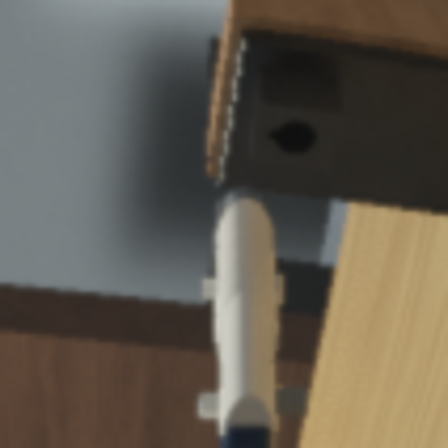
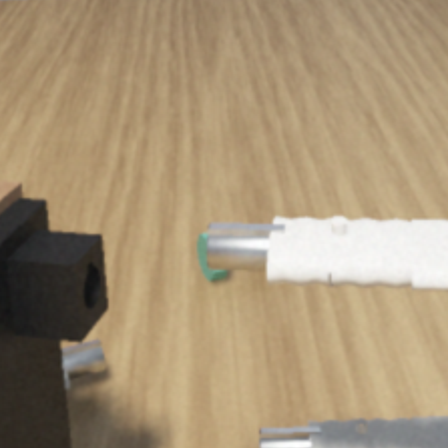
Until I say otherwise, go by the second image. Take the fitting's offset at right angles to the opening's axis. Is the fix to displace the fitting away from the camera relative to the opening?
Yes
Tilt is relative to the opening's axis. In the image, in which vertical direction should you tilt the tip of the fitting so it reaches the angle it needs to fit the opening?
Up
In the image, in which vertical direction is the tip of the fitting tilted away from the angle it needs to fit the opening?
Down
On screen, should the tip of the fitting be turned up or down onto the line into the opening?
up
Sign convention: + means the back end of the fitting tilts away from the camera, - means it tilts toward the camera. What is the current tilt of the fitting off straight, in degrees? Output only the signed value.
+6
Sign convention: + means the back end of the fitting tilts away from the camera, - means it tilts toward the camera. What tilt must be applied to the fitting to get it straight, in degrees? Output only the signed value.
-6
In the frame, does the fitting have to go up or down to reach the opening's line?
It has to go down in the frame.
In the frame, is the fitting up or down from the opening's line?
It's up from the line in the frame.
